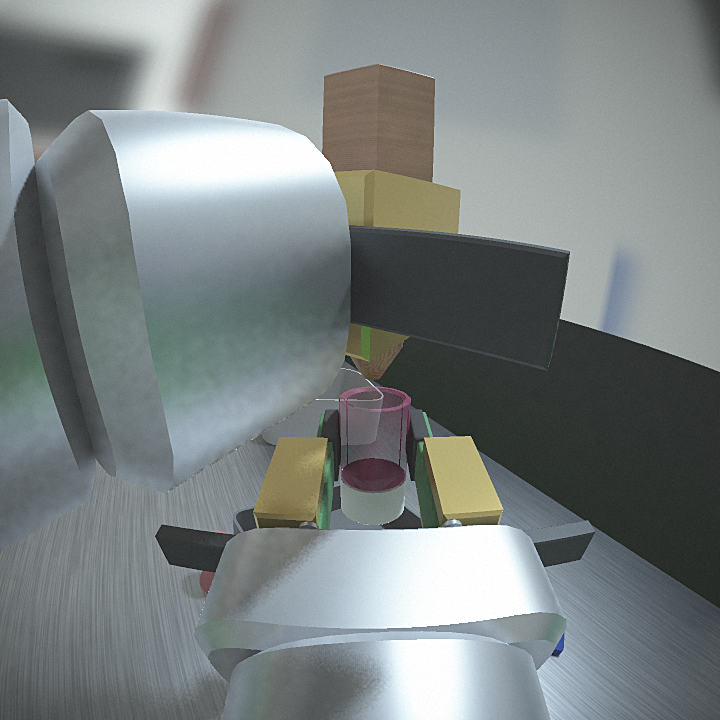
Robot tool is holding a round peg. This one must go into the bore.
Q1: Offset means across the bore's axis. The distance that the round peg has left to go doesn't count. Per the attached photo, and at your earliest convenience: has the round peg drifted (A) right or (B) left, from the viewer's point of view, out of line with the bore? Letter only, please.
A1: B
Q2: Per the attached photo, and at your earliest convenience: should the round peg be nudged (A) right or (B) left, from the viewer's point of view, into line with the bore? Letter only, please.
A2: A
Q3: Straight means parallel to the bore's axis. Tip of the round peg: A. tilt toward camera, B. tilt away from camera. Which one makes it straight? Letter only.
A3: A
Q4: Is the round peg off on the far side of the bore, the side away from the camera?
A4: No
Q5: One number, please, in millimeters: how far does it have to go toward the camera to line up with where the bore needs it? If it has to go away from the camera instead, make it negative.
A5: -2.0 mm
